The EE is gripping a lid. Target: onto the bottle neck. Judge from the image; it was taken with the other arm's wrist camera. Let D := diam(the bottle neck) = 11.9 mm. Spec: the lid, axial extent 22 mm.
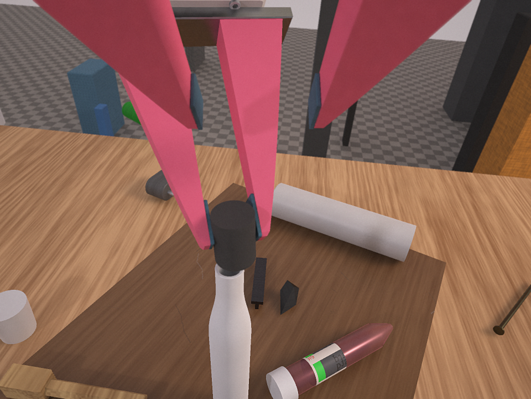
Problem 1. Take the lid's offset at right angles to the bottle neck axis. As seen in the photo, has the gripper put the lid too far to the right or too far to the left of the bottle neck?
It has put it too far to the right.
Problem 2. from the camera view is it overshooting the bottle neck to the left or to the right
to the right
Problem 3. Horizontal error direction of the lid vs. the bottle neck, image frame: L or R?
R
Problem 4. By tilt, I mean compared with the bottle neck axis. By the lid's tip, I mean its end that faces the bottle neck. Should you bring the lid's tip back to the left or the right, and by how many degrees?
The left, 3°
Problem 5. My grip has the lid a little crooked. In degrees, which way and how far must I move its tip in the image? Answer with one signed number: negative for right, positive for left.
3°
